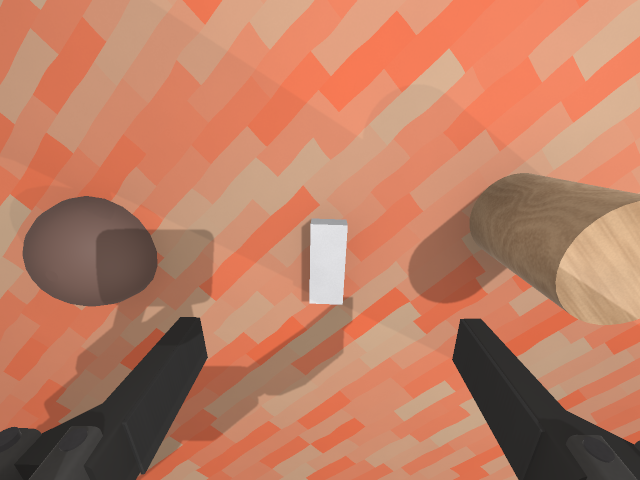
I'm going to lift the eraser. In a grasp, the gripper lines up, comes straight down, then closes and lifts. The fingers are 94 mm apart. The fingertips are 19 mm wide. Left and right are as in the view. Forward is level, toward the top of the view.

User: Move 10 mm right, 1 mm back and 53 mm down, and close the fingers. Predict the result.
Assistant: The fingers miss it, and close on air.

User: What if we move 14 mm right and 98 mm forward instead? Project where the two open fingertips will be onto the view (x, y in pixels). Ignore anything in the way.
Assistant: (200, 26) and (581, 17)

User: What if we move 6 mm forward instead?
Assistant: (201, 324) and (458, 325)

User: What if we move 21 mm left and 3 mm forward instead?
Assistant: (147, 331) and (398, 333)

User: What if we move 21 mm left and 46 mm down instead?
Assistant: (202, 278) and (377, 278)
